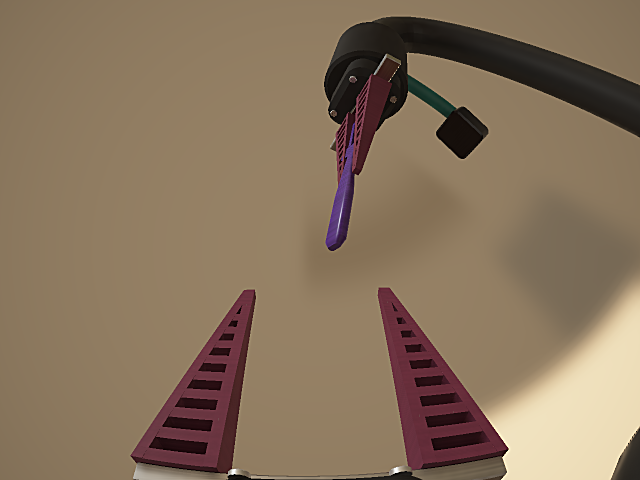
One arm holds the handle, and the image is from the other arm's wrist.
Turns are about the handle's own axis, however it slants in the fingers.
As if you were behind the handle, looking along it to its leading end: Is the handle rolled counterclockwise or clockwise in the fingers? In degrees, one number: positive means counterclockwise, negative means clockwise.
+15
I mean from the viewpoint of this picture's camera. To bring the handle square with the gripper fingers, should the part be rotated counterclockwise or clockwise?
Counterclockwise
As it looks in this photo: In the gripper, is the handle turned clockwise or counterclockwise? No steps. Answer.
Clockwise
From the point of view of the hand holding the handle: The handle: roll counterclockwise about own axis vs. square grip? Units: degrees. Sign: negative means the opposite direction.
+15
